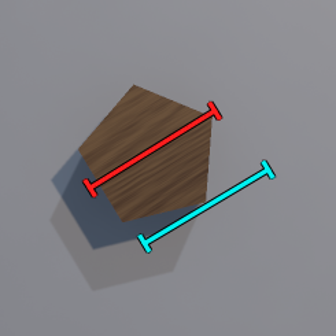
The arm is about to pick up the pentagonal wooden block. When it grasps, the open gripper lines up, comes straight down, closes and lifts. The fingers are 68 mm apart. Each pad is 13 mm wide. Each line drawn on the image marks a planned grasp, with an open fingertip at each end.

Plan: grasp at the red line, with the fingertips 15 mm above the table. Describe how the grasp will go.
It's held firmly, and lifts cleanly.
